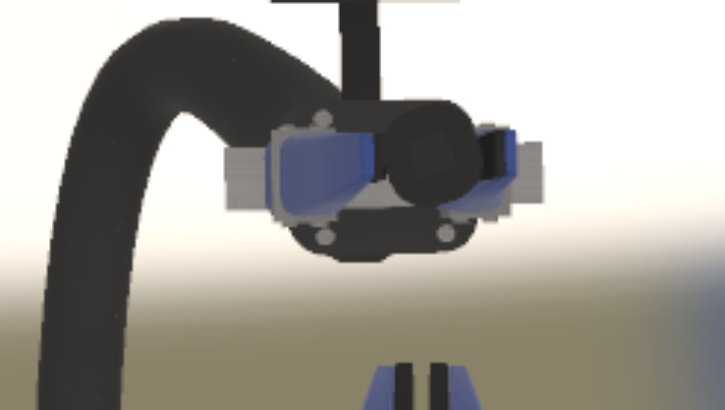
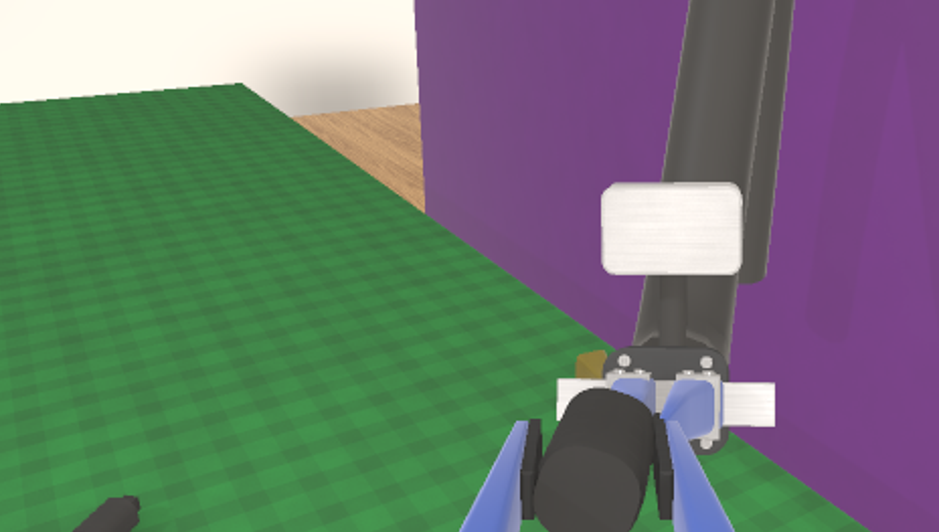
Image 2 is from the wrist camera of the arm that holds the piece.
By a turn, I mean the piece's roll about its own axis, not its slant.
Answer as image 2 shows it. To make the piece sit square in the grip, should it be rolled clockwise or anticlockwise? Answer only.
Anticlockwise
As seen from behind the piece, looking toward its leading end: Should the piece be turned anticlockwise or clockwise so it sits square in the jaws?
Anticlockwise
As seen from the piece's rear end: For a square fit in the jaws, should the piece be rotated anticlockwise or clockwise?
Anticlockwise
